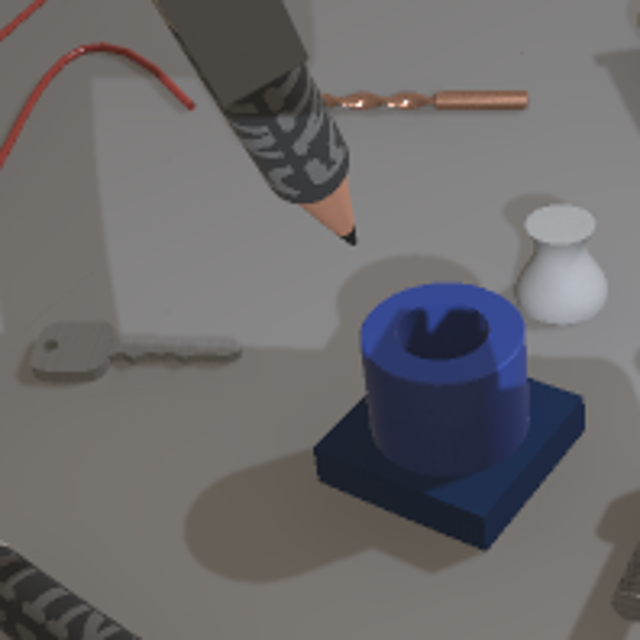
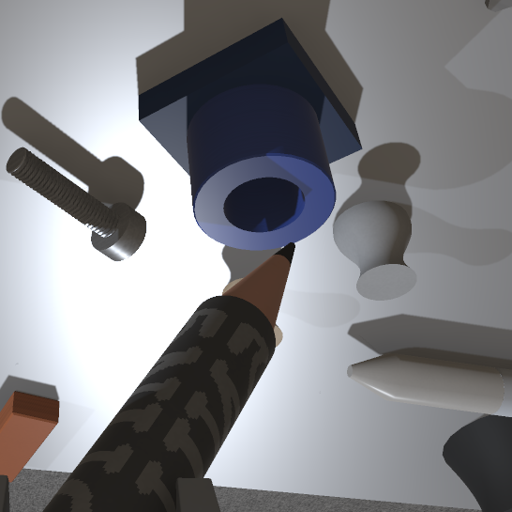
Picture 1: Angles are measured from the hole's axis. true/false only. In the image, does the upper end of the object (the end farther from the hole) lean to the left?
true
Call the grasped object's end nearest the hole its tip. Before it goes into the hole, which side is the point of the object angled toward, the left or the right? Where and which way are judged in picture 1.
It's angled toward the right.
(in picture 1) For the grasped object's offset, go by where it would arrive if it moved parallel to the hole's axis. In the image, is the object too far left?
Yes
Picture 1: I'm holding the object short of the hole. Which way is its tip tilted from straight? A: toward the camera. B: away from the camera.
B
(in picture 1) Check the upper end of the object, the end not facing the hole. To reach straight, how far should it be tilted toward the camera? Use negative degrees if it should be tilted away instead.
-32.3°
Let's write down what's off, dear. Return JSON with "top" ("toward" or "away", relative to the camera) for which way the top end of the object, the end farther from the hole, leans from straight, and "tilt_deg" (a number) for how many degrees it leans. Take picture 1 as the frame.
{"top": "toward", "tilt_deg": 32.3}
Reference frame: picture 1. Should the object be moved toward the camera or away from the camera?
away from the camera
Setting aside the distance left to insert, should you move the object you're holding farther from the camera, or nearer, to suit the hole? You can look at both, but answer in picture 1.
Farther
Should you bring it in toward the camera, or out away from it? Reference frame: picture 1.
Out away from it
